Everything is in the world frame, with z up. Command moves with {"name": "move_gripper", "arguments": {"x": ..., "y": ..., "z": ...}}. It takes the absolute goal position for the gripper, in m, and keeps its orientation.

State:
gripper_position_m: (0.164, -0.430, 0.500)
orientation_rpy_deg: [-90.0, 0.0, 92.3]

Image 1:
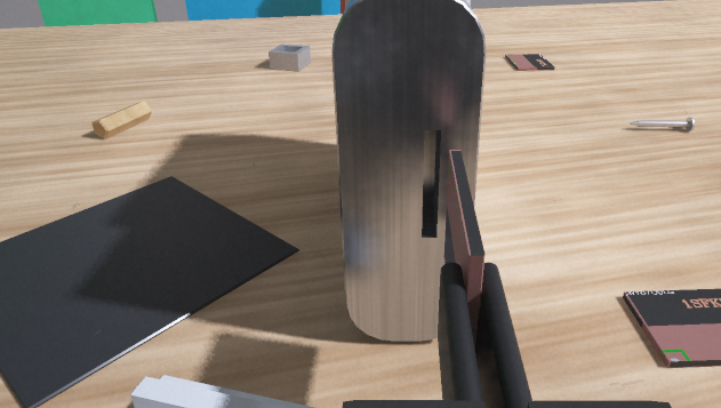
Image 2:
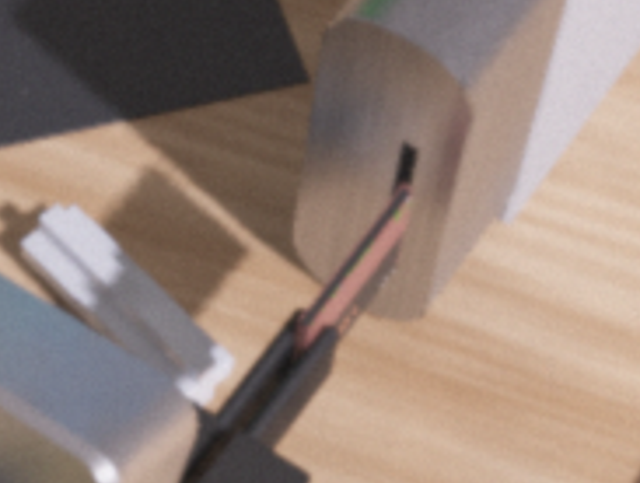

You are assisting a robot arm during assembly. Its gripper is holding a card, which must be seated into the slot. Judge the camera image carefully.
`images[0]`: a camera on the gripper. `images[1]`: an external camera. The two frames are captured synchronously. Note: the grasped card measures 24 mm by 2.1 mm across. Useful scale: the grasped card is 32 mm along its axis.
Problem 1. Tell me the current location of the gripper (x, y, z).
(0.164, -0.430, 0.500)

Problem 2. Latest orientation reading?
[-90.0, 0.0, 92.3]
